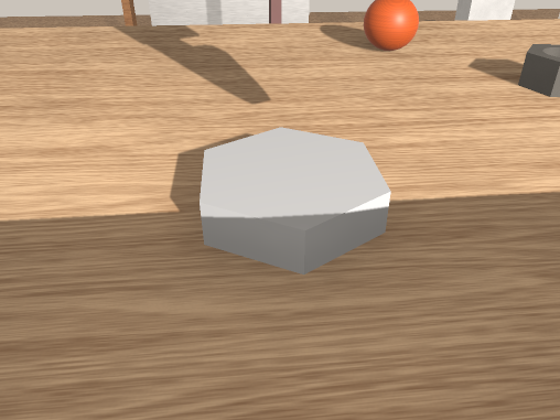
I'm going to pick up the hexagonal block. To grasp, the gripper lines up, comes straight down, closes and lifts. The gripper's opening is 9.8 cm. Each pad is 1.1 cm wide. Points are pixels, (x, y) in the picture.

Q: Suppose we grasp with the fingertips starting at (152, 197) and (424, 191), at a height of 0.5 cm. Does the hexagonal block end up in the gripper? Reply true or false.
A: true
